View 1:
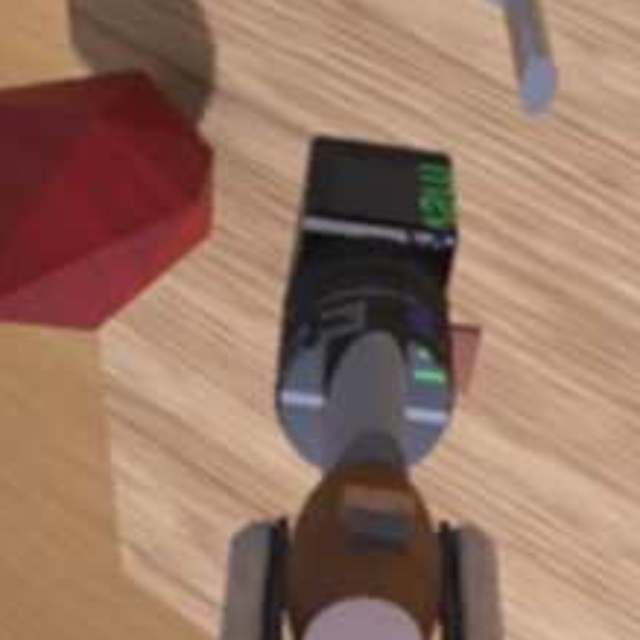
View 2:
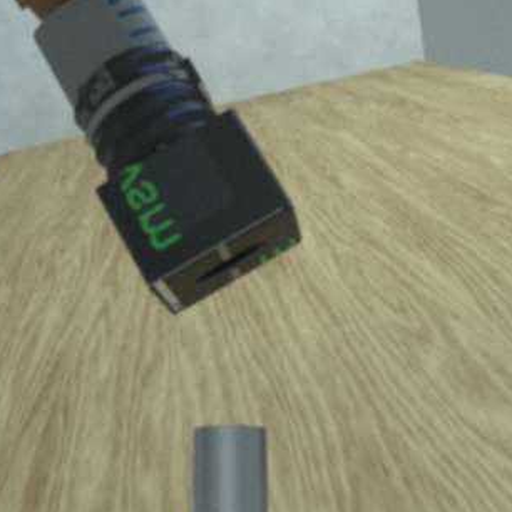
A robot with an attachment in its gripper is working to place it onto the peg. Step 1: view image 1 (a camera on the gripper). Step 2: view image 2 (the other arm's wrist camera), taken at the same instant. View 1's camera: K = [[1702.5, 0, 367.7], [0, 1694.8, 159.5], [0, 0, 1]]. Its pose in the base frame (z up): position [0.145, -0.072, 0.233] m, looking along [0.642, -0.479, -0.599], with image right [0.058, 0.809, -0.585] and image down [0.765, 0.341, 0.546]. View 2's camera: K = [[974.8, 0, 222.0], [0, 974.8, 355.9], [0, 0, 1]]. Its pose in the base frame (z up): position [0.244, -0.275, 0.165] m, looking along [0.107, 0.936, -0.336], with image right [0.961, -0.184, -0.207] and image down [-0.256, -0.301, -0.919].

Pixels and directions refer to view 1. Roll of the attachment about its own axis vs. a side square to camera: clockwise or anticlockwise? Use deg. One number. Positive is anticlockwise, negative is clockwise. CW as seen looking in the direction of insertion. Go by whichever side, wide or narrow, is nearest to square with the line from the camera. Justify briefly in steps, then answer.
Across its leading end, its midline runs from [297, 221] to [435, 240]
Square to the camera, that would run from [296, 230] to [436, 231]
So it's rolled about 9° clockwise
Answer: -9
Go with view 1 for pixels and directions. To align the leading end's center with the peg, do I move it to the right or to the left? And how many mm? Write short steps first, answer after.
Leading end at [366, 230], peg at [538, 87]
Gap along the axis ≈ 15.8 mm
Pushed straight on, it lands at [351, 105]
Its miss has a component of 188.3 px to the left
Scale that way ≈ 9.36 px/mm
Offset = 188.3 / 9.36 = 20.1 mm
Answer: right, 20.1 mm
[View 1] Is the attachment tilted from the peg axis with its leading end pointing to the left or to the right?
right
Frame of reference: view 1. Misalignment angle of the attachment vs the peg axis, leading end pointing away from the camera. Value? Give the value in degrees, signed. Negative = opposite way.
+29
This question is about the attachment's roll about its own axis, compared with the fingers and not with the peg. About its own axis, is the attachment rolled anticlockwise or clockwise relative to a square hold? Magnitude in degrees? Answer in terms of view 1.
clockwise, 8°
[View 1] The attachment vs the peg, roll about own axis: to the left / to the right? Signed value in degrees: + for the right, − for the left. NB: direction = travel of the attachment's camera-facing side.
+12
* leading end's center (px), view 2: [230, 264]
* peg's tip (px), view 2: [230, 429]
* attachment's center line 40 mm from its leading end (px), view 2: [94, 30]
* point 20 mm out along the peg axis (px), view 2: [229, 302]
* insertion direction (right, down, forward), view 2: [0.00, 0.93, -0.38]
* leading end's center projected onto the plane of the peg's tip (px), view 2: [230, 378]
